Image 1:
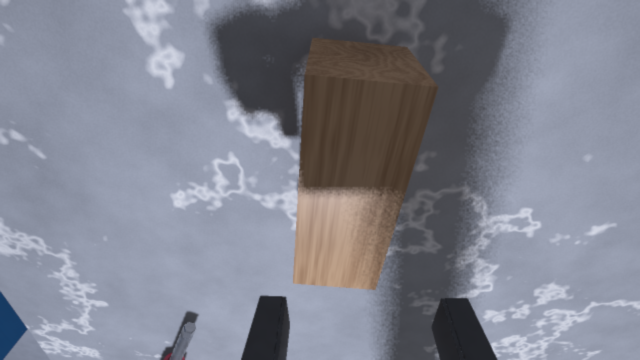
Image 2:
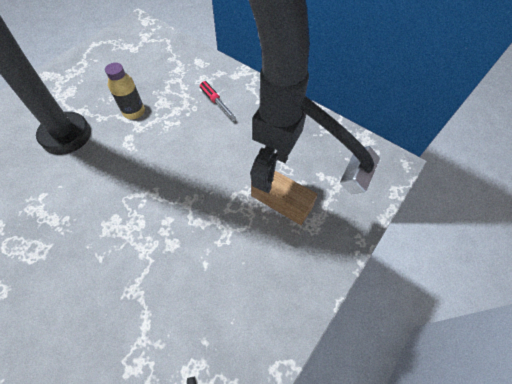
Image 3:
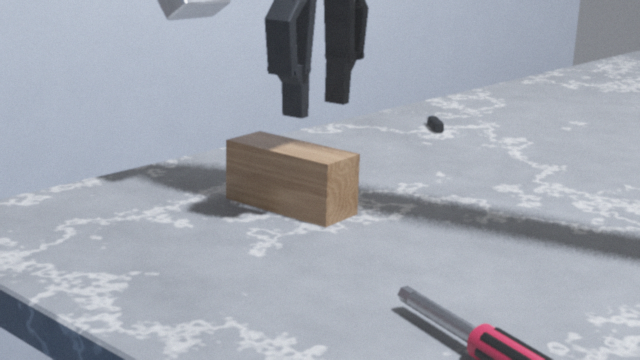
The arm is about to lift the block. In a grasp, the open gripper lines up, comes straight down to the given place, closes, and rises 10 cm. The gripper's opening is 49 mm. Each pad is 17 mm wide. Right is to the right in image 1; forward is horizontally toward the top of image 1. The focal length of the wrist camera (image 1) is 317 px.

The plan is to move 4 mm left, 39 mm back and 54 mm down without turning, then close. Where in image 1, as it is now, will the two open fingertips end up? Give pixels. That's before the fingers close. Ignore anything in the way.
(295, 261) and (386, 261)

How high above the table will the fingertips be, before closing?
25 mm

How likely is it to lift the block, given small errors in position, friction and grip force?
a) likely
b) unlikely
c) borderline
b

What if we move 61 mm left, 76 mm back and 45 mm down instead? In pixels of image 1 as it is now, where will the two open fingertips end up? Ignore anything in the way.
(202, 311) and (283, 312)

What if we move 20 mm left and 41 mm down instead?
(254, 224) and (365, 225)
